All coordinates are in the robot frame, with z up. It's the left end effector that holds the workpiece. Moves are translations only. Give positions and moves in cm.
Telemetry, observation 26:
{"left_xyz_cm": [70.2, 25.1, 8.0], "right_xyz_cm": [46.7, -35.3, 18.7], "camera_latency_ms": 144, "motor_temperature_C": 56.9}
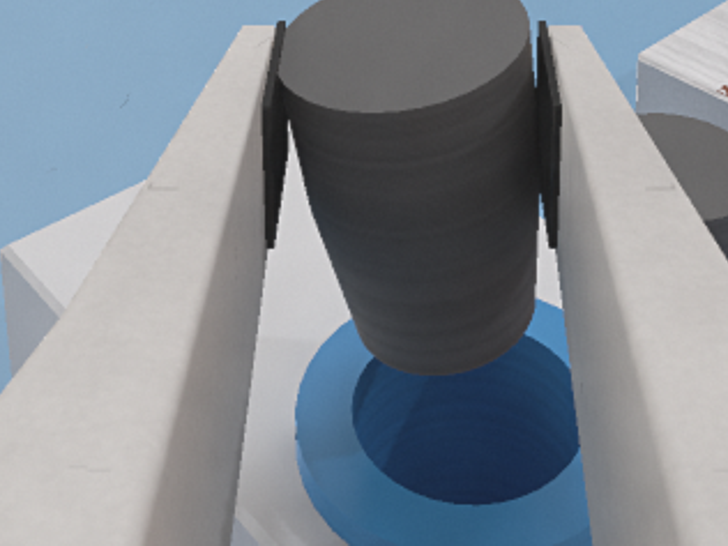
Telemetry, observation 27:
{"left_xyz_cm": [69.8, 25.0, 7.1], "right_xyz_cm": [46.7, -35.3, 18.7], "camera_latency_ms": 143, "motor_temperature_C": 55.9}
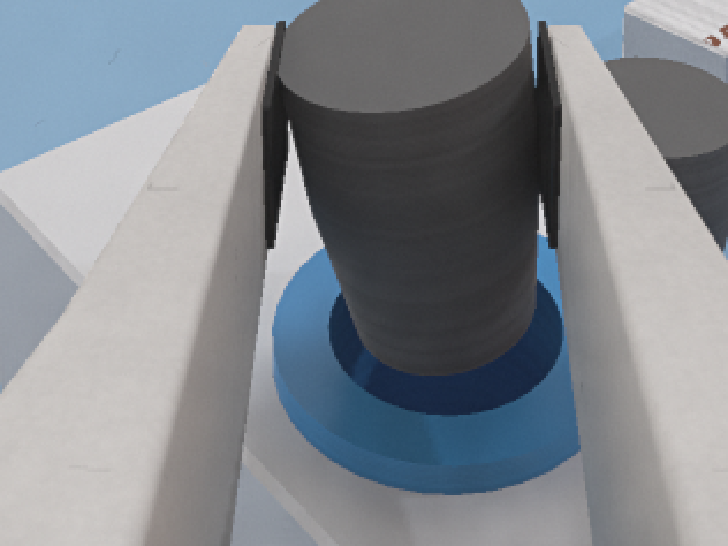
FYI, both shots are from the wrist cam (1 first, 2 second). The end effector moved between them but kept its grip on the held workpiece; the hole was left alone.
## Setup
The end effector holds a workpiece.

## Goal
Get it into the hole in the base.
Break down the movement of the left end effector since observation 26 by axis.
[-0.4, -0.1, -0.9]
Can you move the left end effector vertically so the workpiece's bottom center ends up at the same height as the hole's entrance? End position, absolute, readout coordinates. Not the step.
[69.8, 25.0, 6.9]
